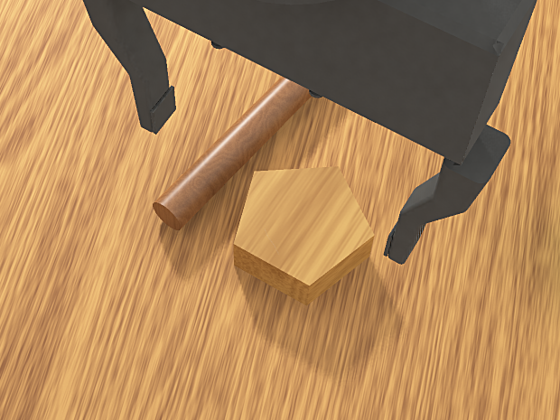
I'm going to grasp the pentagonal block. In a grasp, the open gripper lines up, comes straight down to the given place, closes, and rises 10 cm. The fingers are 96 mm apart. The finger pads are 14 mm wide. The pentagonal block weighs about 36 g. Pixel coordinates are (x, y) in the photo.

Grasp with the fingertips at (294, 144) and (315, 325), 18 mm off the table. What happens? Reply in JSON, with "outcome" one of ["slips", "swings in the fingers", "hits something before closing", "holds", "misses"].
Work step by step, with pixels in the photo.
Way in: clear.
The fingers overlap it by 4 mm from their tips.
Width at the pads: 61 mm
Once gripped, the pads press on it head-on.
Weight: about 36 g
Center of mass: (300, 230), 2 mm horizontally from the middle of where it's gripped
The pads can hold that.
Answer: {"outcome": "holds"}
